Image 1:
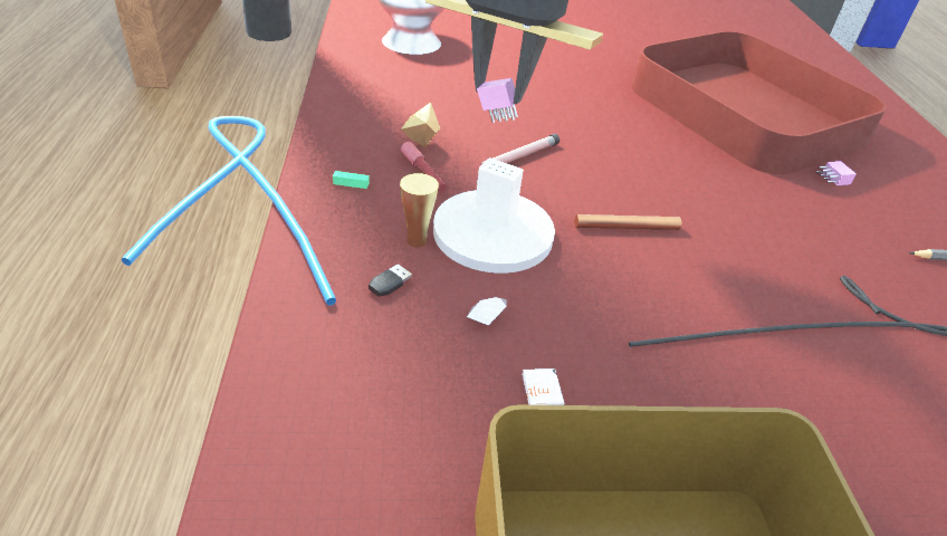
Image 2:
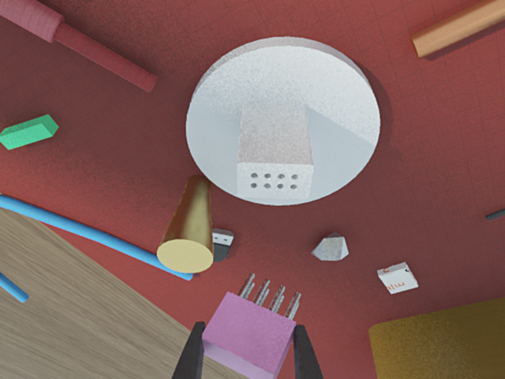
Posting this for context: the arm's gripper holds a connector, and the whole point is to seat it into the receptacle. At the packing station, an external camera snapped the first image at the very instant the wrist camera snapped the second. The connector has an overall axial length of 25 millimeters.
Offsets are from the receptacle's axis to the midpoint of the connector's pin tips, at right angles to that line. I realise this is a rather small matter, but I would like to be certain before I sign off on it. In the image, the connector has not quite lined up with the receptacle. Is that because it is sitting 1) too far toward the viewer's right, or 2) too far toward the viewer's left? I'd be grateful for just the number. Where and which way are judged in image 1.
2

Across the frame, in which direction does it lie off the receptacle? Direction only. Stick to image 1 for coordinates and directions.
left

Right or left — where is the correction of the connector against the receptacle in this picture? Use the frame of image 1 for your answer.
Right

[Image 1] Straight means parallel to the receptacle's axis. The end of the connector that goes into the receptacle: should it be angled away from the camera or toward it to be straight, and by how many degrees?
Away from the camera, 8°

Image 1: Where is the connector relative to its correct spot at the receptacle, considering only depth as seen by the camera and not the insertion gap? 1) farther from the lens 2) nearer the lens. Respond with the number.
2

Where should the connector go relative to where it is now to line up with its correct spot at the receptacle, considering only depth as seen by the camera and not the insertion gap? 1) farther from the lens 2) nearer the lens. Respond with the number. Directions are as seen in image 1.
1

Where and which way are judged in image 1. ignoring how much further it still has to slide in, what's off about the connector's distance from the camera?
it's too close

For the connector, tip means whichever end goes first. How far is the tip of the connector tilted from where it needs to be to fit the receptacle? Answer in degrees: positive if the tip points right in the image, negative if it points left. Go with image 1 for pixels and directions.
+23°

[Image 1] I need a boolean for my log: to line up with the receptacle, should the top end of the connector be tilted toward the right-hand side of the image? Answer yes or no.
yes
